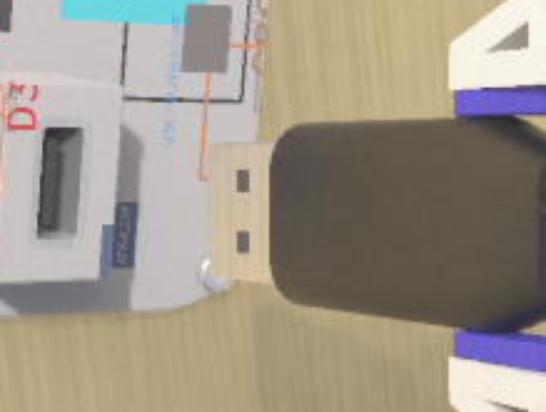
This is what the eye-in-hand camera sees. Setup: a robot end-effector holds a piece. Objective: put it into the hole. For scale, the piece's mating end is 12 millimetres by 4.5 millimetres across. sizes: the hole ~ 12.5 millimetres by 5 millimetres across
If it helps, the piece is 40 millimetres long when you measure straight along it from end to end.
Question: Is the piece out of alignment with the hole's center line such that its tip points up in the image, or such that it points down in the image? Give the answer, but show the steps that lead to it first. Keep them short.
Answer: Tip at [227, 209]
30 mm back along its center line: [463, 222]
If it were straight, that would be at [457, 278]
The difference has a component of 54.9 px up in the image
At about 13.76 px/mm, that's 54.9 / 13.76 = 4.0 mm
Its rear end leans asin(4.0 / 30) = 8° that way, so its tip points down in the image
Final answer: down
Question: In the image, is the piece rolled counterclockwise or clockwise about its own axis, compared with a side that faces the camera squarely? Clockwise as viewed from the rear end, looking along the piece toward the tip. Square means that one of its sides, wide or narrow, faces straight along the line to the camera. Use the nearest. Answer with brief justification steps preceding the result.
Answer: Across its tip, its midline runs from [227, 275] to [227, 142]
Square to the camera, that would run from [224, 275] to [231, 143]
So it's rolled about 4° counterclockwise
Final answer: counterclockwise
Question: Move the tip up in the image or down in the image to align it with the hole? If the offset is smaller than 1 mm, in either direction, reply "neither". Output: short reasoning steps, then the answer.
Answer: Tip at [227, 209], hole at [60, 183]
Gap along the axis ≈ 32.8 mm
Pushed straight in, it lands at [61, 159]
Its miss has a component of 23.5 px up in the image
Scale that way ≈ 9.08 px/mm
Offset = 23.5 / 9.08 = 2.6 mm
Final answer: down
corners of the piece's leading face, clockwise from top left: [206, 142], [248, 143], [248, 274], [206, 276]
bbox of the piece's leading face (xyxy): [206, 142, 248, 276]
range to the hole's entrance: 16.8 cm
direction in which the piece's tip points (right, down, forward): [-0.42, 0.00, 0.91]
